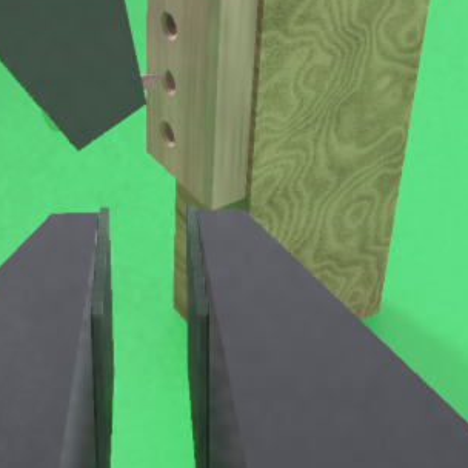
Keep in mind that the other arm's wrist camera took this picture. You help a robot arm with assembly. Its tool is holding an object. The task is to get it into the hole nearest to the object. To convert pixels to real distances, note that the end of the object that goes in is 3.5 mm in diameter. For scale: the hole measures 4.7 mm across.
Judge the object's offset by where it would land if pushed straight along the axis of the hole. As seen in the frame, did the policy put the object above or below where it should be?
Above

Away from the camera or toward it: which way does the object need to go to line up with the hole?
away

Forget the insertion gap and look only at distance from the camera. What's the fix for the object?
Move it away from the camera.
